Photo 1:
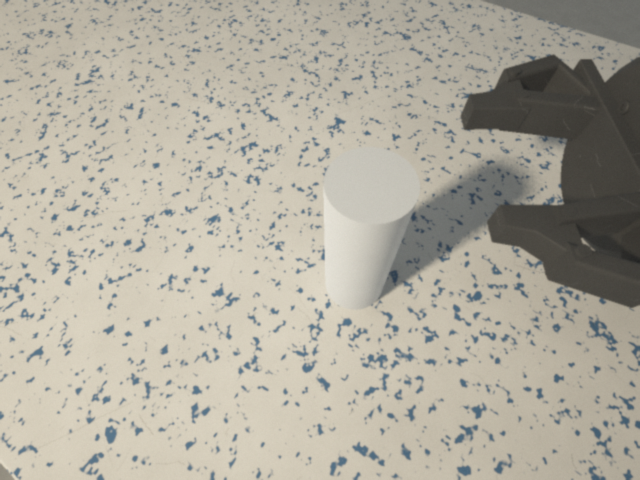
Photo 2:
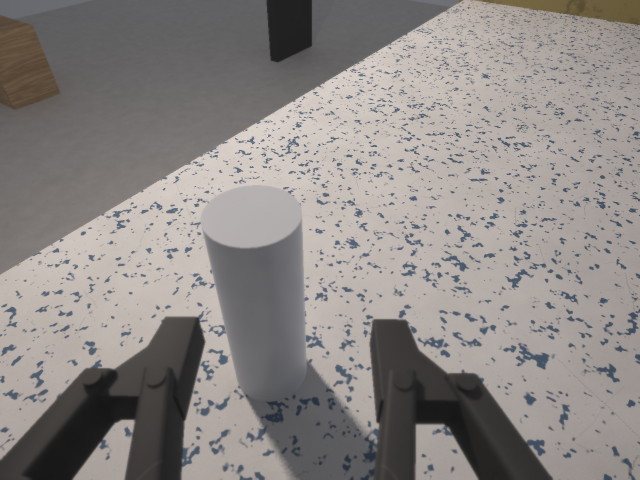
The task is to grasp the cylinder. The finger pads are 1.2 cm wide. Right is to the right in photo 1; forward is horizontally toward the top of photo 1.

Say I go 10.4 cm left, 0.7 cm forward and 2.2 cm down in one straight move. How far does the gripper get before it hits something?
About 3.0 cm
